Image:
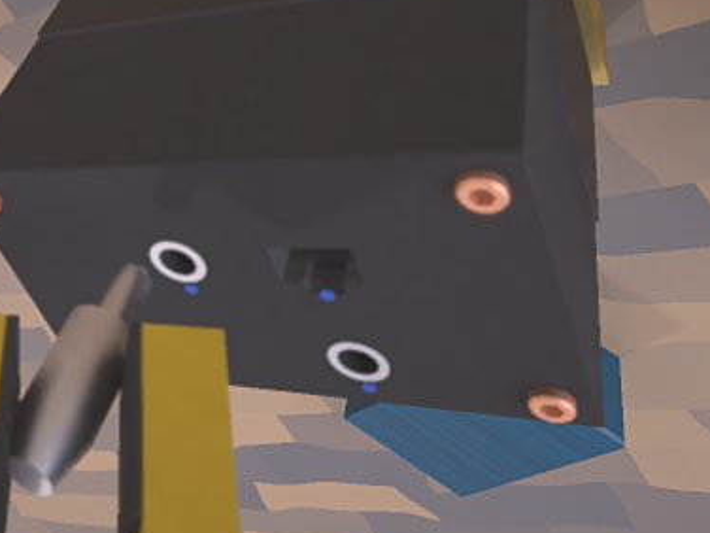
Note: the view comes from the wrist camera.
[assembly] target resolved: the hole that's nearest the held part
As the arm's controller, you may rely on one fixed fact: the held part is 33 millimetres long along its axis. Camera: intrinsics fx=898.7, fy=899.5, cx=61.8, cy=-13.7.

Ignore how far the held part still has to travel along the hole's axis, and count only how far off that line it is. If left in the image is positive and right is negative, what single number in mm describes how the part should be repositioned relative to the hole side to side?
-5.1 mm
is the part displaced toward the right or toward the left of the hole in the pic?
toward the left
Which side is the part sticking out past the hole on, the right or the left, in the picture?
left
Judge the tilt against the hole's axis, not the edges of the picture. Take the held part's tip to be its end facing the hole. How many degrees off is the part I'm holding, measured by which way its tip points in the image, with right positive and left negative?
5°
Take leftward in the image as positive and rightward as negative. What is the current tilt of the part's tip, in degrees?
-5°
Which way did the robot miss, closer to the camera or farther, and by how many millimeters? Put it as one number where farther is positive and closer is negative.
-5.0 mm
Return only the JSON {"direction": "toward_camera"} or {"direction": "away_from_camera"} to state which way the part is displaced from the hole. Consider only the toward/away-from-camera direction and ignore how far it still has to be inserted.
{"direction": "toward_camera"}
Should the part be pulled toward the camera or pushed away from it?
pushed
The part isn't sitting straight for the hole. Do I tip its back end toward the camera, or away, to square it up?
Away
